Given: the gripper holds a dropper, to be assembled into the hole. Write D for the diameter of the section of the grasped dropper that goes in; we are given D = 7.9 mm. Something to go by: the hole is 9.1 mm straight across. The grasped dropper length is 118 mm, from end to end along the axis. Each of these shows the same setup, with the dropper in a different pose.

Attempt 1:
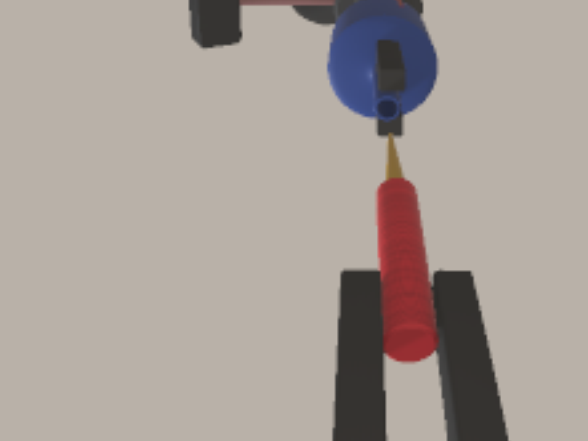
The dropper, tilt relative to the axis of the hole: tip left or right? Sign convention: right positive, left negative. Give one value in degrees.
0
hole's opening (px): (387, 108)
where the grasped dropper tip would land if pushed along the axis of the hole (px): (387, 108)

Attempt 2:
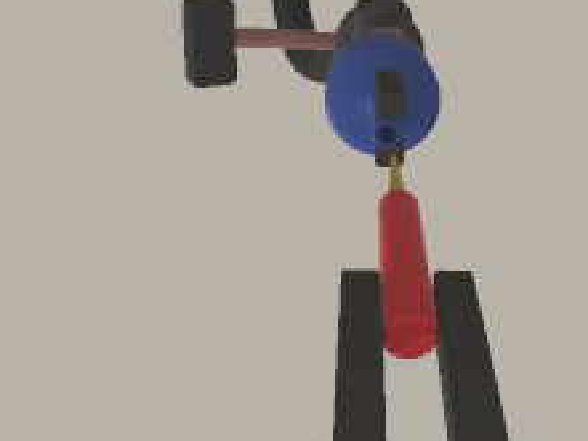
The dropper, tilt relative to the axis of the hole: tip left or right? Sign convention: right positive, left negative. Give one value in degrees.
1
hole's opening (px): (386, 134)
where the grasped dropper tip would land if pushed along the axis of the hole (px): (393, 152)

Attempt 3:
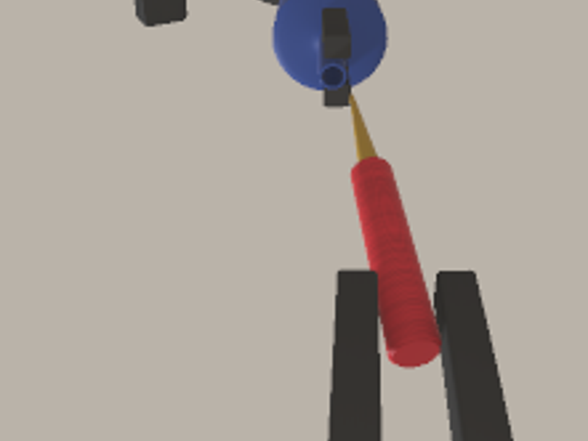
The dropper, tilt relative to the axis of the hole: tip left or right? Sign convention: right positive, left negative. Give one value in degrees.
-4
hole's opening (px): (332, 76)
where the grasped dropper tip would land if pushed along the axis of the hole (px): (348, 75)

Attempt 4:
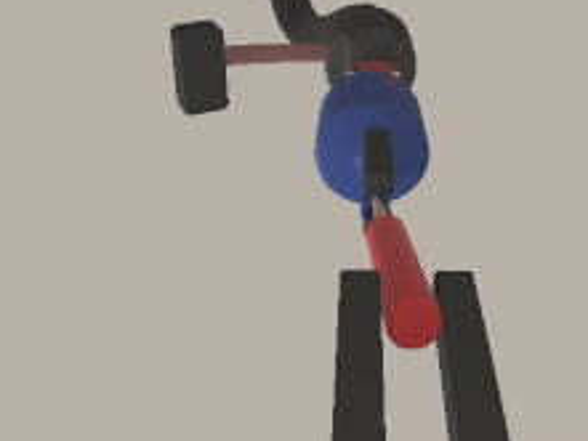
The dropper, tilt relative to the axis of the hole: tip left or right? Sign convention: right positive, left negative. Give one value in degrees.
-4
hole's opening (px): (374, 213)
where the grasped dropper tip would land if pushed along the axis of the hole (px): (374, 197)

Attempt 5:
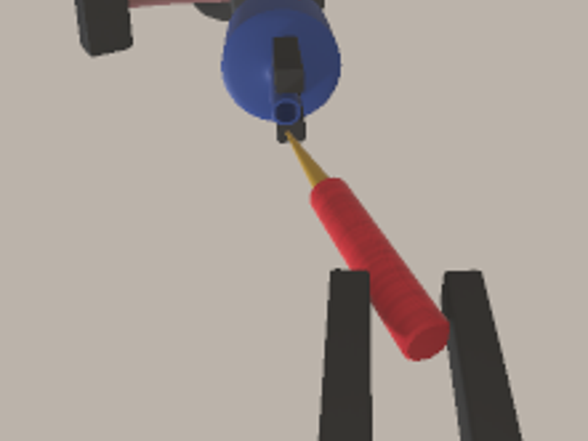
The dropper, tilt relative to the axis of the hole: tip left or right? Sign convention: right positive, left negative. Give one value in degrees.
-14
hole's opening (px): (286, 112)
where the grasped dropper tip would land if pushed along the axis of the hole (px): (286, 123)

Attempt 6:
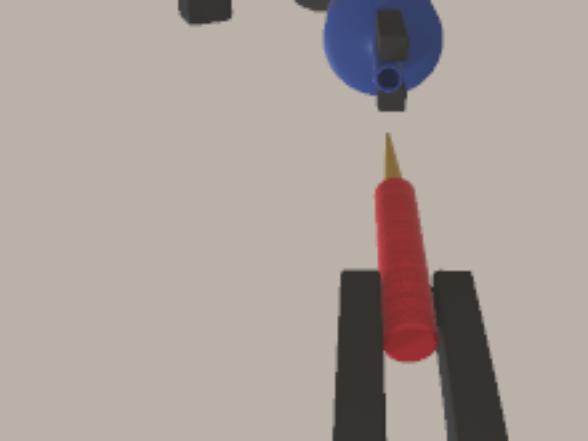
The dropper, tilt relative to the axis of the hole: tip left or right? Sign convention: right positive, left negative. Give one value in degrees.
0
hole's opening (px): (388, 78)
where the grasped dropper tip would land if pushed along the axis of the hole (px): (387, 127)

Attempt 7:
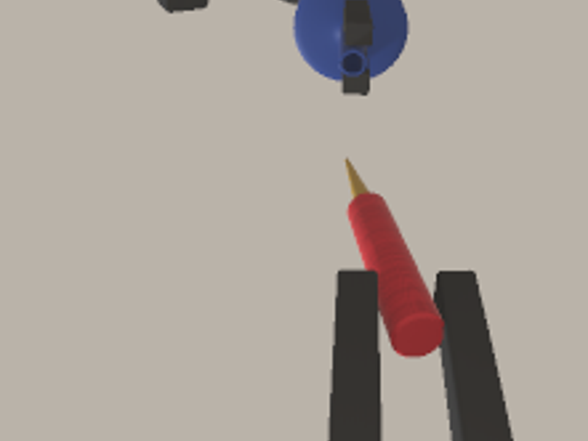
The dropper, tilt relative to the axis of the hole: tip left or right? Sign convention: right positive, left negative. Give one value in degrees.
-8
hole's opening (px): (353, 63)
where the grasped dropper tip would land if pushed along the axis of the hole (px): (346, 134)
